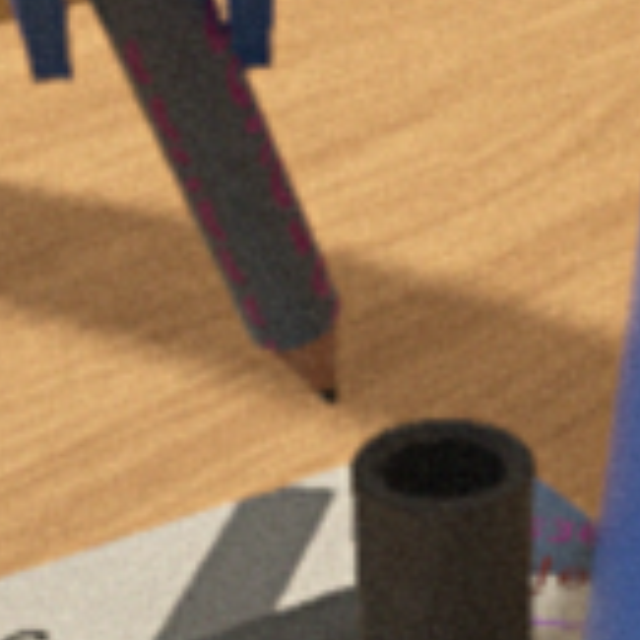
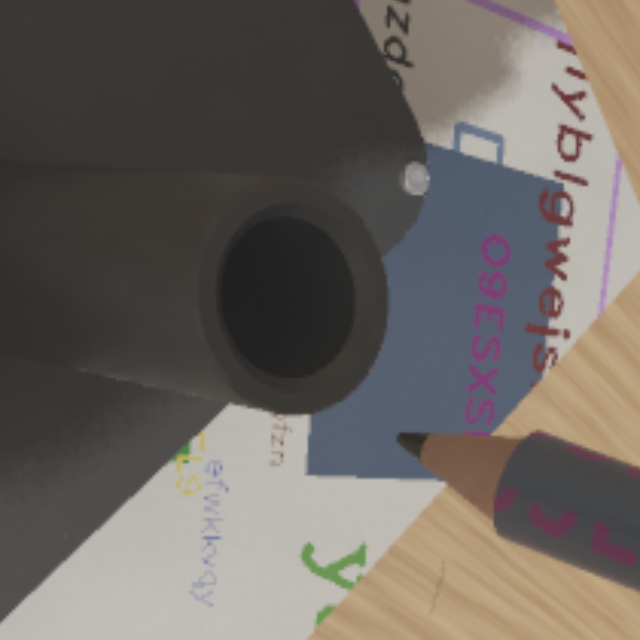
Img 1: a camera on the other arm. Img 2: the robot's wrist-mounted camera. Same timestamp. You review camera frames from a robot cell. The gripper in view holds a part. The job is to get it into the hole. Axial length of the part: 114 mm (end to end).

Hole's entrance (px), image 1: (442, 460)
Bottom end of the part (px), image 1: (332, 402)
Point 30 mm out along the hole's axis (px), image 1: (436, 210)
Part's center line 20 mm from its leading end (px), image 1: (271, 264)
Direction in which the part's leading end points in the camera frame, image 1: [0.20, 0.69, 0.69]
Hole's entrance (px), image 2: (299, 300)
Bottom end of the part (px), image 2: (399, 438)
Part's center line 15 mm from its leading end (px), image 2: (544, 493)
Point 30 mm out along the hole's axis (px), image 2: (538, 334)
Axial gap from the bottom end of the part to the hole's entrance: 9.1 mm
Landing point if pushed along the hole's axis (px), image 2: (336, 424)
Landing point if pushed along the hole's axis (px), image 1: (336, 475)
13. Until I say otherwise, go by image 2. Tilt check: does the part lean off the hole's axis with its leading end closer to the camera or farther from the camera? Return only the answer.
Closer
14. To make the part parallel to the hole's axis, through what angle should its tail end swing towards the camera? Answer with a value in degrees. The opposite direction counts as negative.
19
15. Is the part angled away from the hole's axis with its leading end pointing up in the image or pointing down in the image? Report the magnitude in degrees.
9° up
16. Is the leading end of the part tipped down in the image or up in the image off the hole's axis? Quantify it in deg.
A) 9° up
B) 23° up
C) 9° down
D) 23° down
A
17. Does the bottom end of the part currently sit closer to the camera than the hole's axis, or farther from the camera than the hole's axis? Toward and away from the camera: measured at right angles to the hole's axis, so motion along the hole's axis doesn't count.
Farther
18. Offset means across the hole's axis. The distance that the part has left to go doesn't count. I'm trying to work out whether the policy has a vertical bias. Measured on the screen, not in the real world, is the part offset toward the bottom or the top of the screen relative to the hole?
Bottom
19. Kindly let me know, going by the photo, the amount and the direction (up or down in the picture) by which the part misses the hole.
Down, 10.5 mm
